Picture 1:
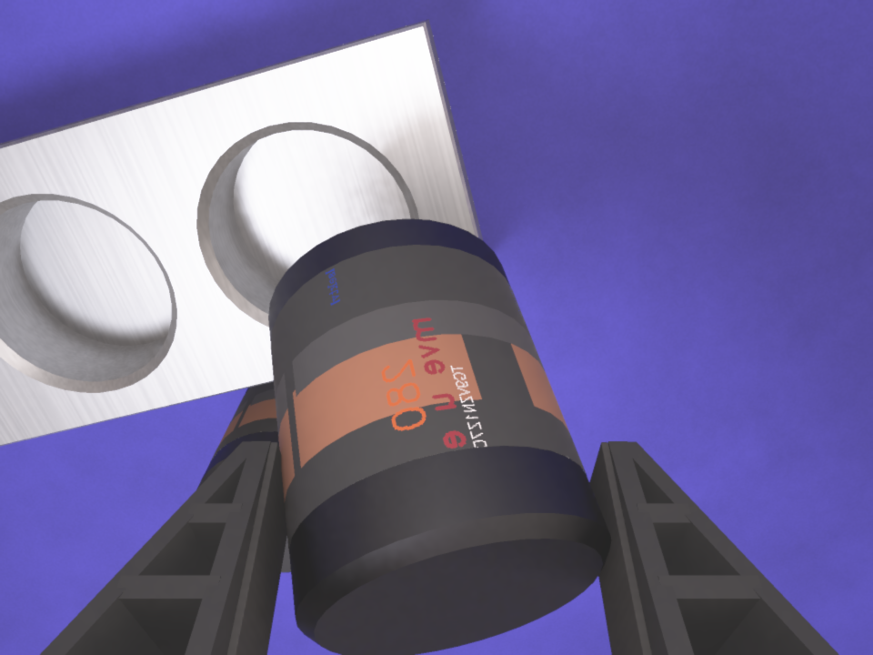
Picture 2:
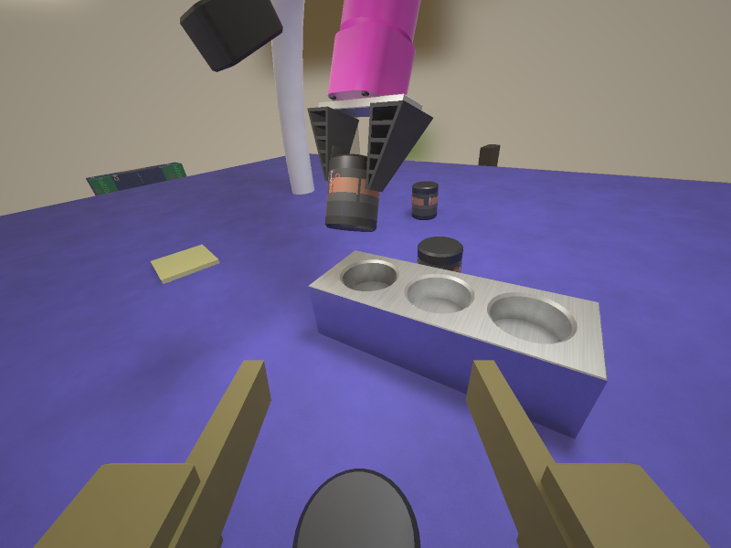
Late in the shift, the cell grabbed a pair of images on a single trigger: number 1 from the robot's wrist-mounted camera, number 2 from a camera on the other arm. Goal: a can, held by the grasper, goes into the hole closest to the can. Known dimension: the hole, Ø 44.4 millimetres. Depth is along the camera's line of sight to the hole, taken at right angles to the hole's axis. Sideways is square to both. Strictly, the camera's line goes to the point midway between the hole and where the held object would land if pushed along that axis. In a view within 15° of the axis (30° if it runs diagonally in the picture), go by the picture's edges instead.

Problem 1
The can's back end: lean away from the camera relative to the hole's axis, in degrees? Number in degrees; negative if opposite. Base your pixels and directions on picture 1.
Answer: 19
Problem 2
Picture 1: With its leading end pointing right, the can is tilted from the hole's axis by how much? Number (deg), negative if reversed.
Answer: -21
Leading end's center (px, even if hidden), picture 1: [389, 302]
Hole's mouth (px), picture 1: [309, 237]
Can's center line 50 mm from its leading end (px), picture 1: [458, 588]
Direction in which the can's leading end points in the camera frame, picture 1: [-0.22, -0.75, 0.62]
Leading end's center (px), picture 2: [350, 229]
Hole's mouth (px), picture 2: [369, 274]
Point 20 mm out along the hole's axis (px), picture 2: [367, 252]
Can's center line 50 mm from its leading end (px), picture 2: [355, 164]
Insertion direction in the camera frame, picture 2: [0.08, 0.85, 0.52]
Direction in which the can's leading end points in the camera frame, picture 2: [-0.08, 0.99, 0.08]
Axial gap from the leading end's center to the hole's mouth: 33.5 mm
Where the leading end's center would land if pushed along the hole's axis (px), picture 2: [354, 266]
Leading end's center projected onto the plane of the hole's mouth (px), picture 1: [399, 243]
